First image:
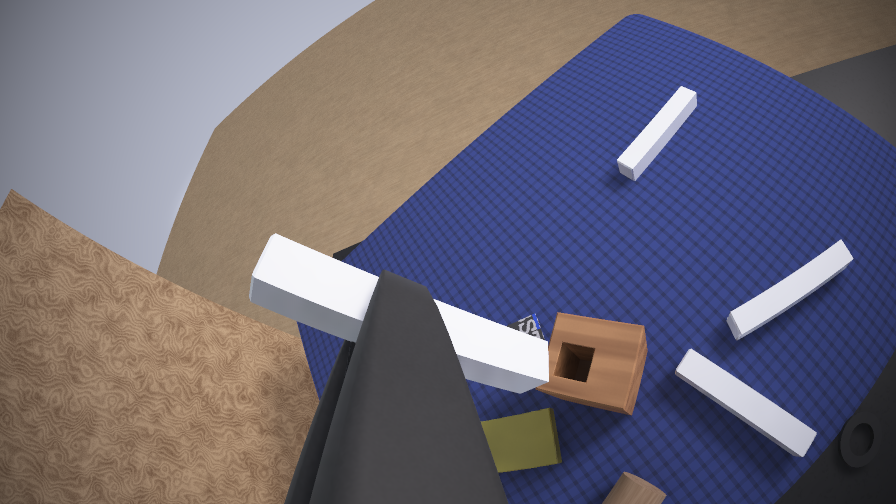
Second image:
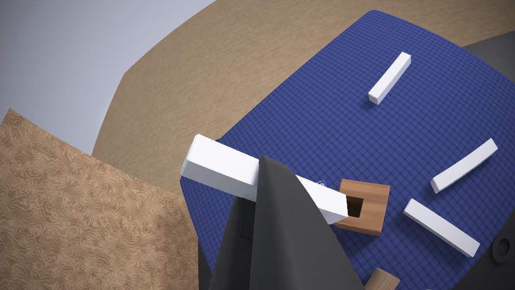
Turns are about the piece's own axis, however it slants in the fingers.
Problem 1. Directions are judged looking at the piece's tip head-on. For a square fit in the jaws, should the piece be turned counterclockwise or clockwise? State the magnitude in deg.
clockwise, 14.9°
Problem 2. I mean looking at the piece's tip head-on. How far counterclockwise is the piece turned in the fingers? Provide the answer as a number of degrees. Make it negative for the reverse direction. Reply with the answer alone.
+14.9
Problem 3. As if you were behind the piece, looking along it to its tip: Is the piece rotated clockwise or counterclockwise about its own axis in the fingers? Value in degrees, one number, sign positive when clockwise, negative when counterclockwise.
+14.9
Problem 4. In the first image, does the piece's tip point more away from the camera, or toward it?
away
